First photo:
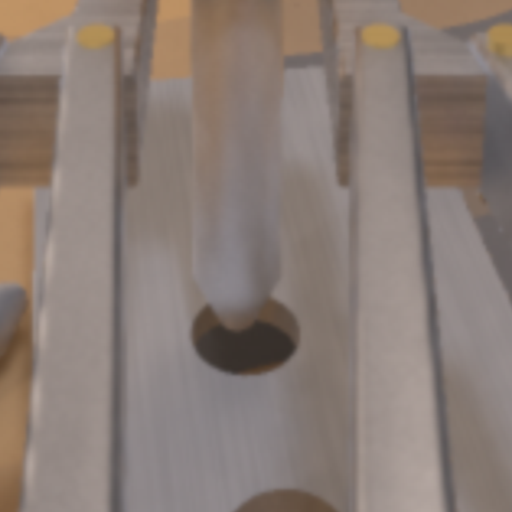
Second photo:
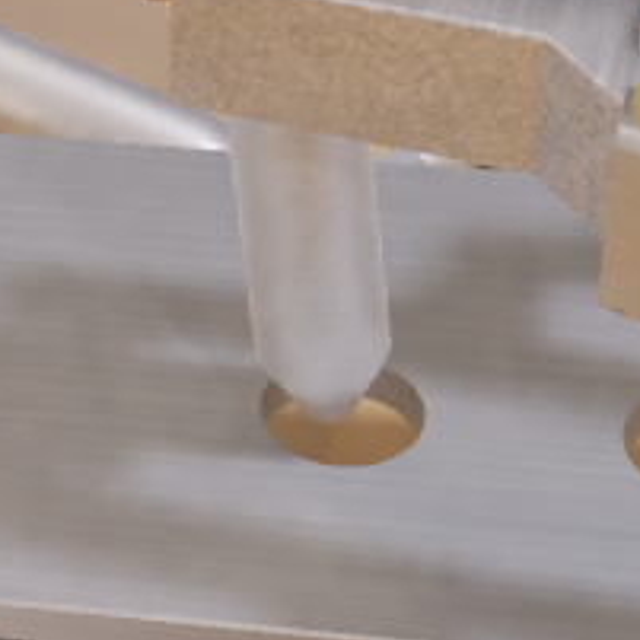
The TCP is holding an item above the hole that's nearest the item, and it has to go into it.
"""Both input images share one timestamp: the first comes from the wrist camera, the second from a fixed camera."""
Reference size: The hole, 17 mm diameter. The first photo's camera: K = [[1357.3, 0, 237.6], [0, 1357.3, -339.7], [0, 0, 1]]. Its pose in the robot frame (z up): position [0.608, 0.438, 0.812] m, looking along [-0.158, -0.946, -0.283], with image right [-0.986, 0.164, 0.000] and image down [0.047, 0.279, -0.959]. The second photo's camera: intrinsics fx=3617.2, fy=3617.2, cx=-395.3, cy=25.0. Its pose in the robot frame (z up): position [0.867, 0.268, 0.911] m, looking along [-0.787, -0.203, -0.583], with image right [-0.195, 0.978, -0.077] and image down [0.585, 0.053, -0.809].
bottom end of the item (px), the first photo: (237, 319)
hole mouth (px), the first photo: (245, 332)
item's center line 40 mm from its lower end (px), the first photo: (237, 77)
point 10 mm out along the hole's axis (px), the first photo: (245, 278)
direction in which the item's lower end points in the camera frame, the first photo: [0.00, 0.99, 0.16]
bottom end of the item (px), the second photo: (330, 407)
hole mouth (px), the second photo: (342, 411)
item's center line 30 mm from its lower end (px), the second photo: (303, 176)
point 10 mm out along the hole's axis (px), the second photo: (346, 338)
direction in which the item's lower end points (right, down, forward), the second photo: [0.20, 0.82, 0.54]
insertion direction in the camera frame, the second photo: [0.08, 0.81, 0.58]
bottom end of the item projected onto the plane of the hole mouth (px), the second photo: (329, 417)
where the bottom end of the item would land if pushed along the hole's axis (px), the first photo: (237, 327)
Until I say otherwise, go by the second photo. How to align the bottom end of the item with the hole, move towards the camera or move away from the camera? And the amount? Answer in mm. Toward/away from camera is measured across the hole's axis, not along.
away, 1.1 mm
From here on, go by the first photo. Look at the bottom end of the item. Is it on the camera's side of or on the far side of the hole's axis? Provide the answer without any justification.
far side
